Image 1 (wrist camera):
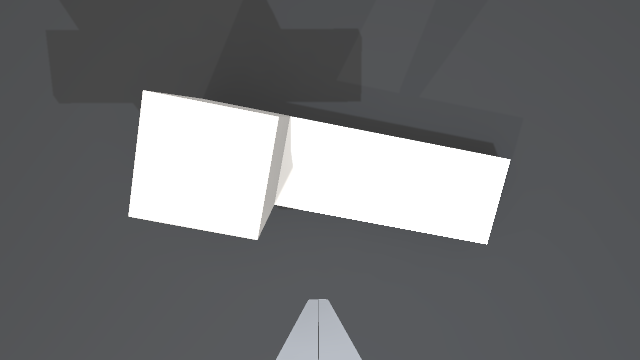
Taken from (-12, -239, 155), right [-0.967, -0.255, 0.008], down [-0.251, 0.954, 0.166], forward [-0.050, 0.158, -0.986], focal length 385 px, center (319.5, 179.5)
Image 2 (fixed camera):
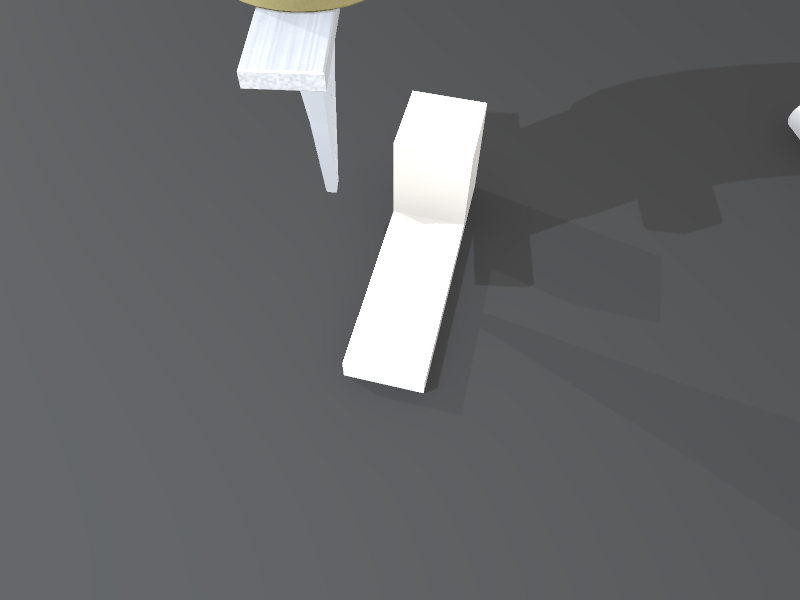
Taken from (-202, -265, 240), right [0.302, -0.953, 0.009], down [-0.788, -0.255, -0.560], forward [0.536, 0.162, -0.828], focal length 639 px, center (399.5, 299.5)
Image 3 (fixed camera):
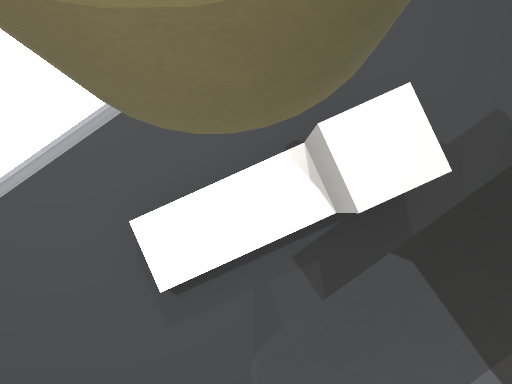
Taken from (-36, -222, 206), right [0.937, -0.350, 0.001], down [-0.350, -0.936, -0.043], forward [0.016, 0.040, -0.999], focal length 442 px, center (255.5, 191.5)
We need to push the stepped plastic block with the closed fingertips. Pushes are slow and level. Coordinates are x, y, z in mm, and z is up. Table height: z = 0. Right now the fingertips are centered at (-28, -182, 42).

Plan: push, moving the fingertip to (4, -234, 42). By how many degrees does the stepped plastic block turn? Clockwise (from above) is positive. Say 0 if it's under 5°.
0

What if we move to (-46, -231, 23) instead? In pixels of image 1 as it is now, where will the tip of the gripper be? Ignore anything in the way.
(404, 161)
